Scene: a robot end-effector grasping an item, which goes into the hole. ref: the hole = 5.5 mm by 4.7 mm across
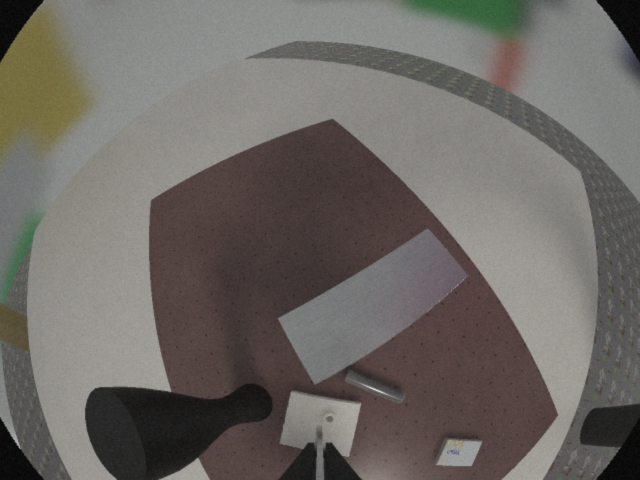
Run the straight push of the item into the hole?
Not yet. Swing the item's tail end 4.9° to the left, pivoting on its tip. Roll it 10.9° clockwise, as seen from its tail end. Move the item 4.1 mm to the right and 3.2 mm toward the bottom of the picture. Then slide it straight in.

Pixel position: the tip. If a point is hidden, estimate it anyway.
[320, 428]

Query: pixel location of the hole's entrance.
[329, 418]

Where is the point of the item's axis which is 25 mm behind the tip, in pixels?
[320, 439]

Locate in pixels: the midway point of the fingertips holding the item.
[320, 447]

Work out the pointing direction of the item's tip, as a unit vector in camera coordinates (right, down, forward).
[0.00, 0.54, 0.84]

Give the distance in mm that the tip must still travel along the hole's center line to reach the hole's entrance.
Can't tell exactly when looking along the axis: about 29 to 48 mm. A look from the side would settle it.

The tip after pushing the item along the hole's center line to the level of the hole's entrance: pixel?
[324, 415]

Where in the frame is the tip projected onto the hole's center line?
[327, 432]
